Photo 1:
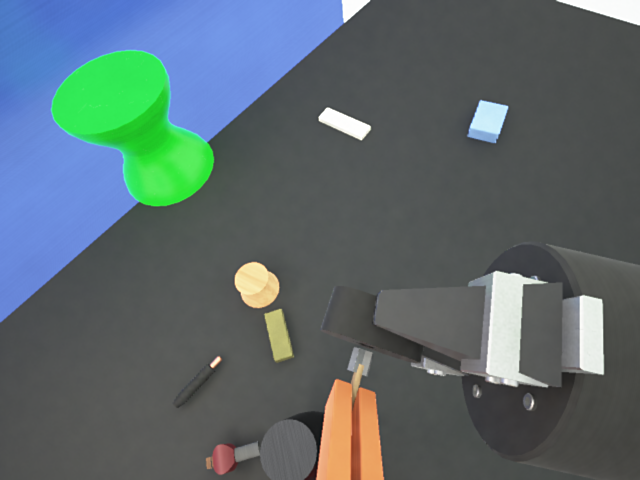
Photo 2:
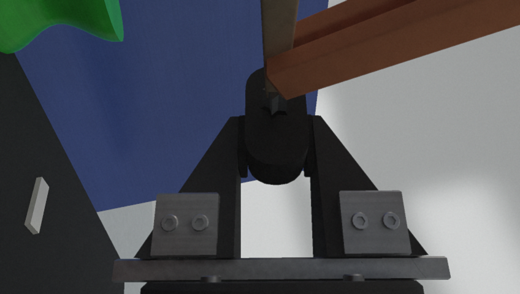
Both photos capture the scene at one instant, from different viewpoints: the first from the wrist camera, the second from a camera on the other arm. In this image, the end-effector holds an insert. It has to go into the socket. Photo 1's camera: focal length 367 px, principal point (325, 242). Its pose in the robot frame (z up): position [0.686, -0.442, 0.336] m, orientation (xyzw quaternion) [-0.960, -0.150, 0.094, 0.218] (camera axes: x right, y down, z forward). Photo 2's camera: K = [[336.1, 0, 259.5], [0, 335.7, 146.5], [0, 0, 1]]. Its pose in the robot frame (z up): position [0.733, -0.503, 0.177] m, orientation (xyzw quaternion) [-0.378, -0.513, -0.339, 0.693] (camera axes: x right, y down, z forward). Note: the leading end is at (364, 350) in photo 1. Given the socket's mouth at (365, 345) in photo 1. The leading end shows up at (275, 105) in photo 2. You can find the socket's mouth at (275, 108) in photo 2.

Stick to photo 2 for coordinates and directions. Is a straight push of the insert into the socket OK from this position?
Yes. It's lined up and straight, so slide it straight in.
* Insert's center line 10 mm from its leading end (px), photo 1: (356, 379)
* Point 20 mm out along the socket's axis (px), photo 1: (349, 404)
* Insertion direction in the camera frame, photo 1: [0.31, -0.90, 0.30]
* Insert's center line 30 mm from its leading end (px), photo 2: (278, 28)
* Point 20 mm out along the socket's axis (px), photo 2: (277, 64)
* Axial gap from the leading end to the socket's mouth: 1.7 mm
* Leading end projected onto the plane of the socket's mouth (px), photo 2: (275, 108)
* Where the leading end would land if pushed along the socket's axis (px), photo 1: (365, 345)
